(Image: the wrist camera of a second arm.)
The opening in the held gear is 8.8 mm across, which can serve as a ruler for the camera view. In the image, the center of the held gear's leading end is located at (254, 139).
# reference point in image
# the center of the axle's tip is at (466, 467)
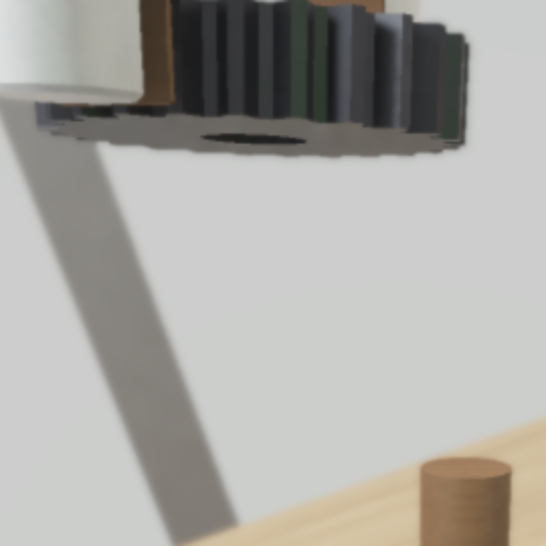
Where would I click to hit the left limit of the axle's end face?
(419, 467)

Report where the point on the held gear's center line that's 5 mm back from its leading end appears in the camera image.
(253, 71)

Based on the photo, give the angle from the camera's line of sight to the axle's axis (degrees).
77

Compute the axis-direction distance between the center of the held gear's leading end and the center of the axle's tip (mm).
26

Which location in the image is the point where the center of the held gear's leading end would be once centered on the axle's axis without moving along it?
(473, 139)

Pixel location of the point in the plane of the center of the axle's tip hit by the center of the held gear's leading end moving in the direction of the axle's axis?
(267, 457)

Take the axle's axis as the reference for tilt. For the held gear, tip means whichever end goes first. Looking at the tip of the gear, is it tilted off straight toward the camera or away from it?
Toward

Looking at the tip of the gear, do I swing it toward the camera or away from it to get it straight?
Away

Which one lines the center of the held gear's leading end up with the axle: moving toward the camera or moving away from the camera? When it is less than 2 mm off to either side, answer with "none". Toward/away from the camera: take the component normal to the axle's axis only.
toward

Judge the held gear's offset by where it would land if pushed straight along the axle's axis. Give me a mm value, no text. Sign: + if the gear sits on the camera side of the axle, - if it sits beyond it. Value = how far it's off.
-4

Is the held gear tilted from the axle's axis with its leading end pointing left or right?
left

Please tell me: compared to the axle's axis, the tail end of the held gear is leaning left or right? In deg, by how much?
2° right

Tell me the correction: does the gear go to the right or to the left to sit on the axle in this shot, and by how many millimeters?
To the right, 18 millimeters

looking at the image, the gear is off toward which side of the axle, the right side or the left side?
the left side
